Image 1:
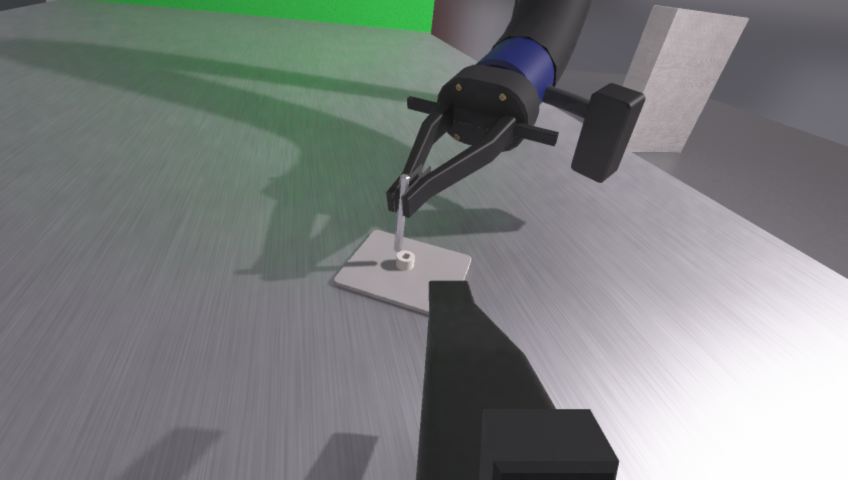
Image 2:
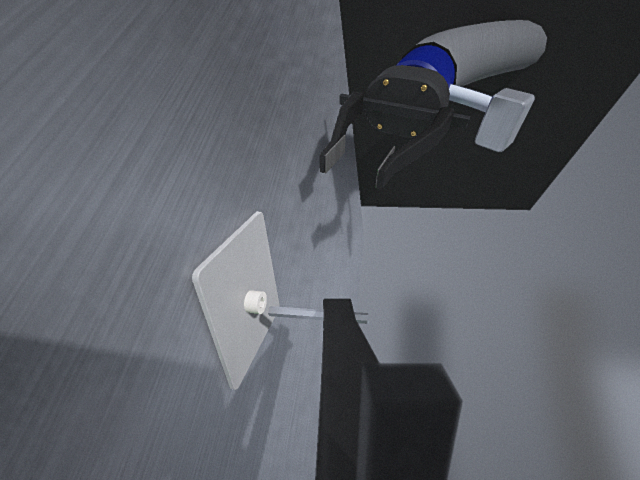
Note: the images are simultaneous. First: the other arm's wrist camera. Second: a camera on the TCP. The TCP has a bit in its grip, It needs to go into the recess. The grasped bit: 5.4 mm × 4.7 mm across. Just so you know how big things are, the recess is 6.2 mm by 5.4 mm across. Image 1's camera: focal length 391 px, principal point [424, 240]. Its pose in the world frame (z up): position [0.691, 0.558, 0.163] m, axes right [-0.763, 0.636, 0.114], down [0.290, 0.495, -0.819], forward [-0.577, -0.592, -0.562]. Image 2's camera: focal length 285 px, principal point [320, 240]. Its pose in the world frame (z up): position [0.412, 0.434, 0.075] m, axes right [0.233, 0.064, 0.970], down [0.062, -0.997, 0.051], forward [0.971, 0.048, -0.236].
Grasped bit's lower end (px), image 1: [397, 249]
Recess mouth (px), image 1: [405, 256]
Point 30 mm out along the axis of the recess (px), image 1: [410, 216]
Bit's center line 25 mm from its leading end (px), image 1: [400, 218]
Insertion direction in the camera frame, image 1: [-0.11, 0.82, 0.56]
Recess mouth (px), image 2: [262, 302]
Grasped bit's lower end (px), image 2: [269, 311]
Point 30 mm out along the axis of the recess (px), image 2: [315, 308]
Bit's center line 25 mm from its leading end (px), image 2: [313, 314]
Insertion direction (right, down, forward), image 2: [-0.97, -0.05, 0.24]
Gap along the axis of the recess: 3.2 mm
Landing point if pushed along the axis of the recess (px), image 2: [264, 310]
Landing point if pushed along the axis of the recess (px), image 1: [397, 253]
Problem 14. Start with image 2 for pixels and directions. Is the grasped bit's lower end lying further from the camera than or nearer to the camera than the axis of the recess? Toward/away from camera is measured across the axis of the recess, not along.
Further
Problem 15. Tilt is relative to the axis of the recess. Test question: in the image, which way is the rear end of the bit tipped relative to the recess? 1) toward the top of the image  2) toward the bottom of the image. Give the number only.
1
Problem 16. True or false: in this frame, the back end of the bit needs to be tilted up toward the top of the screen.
False
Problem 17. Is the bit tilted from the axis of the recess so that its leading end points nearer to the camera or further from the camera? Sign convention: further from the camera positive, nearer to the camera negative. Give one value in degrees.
-1
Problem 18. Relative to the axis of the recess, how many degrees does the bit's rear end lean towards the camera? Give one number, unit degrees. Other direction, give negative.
-1
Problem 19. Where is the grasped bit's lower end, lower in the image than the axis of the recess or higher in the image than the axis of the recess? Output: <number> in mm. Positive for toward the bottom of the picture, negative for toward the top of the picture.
3.9
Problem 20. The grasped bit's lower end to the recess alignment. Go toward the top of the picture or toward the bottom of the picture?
Up
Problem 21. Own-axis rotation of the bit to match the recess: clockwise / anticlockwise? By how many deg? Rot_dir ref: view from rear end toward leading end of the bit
Can't tell exactly from this view: somewhere between 25 degrees clockwise and 6 degrees anticlockwise. I'd look again from closer, or from another side.
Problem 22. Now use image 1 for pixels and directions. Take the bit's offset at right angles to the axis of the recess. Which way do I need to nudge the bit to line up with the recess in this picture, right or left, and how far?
Right, 5.7 mm
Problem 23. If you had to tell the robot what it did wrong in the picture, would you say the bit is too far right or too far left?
I'd say it's too far left.
